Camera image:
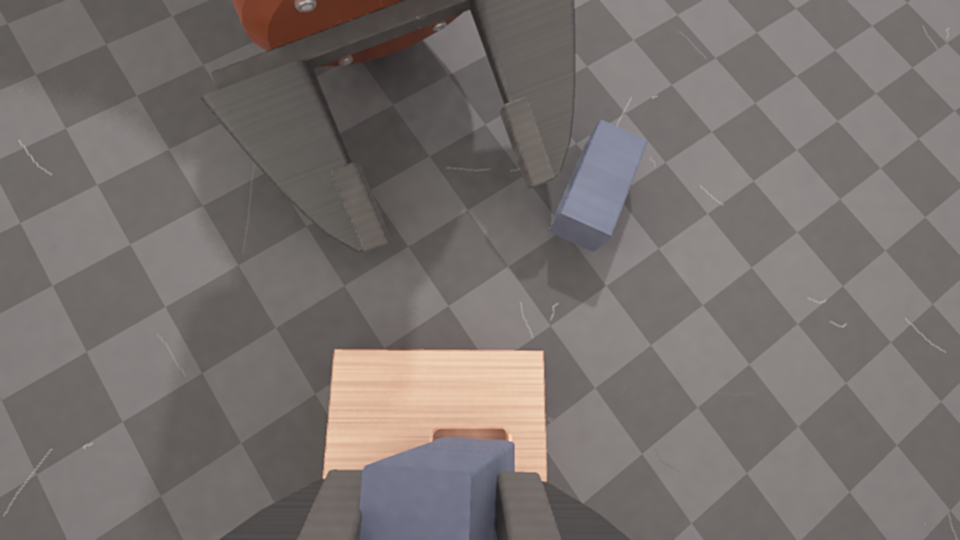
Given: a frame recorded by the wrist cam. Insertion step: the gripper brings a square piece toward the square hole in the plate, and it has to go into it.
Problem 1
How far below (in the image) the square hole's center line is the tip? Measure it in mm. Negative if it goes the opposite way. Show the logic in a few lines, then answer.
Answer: Tip at (476, 480), square hole at (470, 470)
Gap along the axis ≈ 14.9 mm
Pushed straight in, it lands at (471, 468)
Its miss has a component of 1.4 px toward the top of the picture
Scale that way ≈ 4.24 px/mm
Offset = 1.4 / 4.24 = 0.3 mm
So: -0.3
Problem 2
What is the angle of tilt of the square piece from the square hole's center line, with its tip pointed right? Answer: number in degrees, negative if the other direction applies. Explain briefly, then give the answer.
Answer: Tip at (476, 480)
30 mm back along its center line: (428, 518)
If it were straight, that would be at (490, 518)
The difference has a component of 61.7 px left
At about 6.24 px/mm, that's 61.7 / 6.24 = 9.9 mm
Its rear end leans asin(9.9 / 30) = 19° that way, so its tip points right
So: 19
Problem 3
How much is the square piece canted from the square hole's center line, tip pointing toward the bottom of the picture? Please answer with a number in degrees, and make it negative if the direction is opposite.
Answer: -1
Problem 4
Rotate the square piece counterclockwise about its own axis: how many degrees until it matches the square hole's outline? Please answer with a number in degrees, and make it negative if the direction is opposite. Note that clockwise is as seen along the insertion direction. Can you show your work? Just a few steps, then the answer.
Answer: Across its tip, its midline runs from (474, 523) to (477, 438)
Matched to the square hole, that would run from (475, 523) to (476, 438)
So it's rolled about 1° clockwise
So: 1
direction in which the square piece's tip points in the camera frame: [0.24, 0.23, 0.94]
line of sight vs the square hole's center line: 10°
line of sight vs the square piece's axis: 18°
